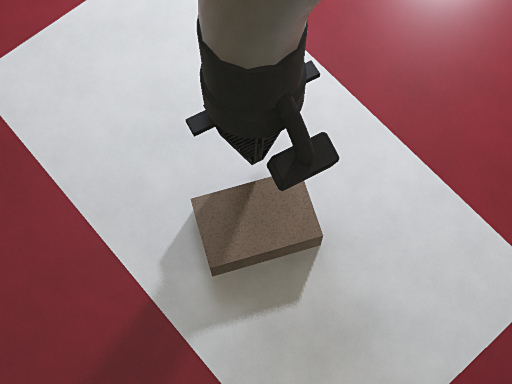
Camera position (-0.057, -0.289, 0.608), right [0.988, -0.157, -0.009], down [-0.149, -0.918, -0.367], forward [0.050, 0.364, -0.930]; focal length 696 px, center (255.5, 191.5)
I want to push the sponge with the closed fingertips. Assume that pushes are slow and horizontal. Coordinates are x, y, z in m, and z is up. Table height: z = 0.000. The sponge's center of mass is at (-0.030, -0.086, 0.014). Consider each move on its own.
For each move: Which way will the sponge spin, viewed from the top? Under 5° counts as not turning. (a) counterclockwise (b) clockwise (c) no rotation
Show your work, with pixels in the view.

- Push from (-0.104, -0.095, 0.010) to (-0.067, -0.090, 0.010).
Center of mass: (256, 222)
Path: (176, 246) to (216, 234)
The line of the push goes through the center of mass.
That leaves almost no lever to turn it.
Answer: c

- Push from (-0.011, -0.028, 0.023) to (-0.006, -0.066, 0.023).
Center of mass: (256, 222)
Path: (266, 158) to (278, 194)
Looking along the push, its line passes 0.026 m left of the center of mass.
Pushing on the left turns it clockwise.
Answer: b

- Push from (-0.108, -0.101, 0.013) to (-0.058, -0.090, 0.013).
Center of mass: (256, 222)
Path: (172, 252) to (226, 232)
Looking along the push, its line passes 0.001 m left of the center of mass.
That leaves almost no lever to turn it.
Answer: c
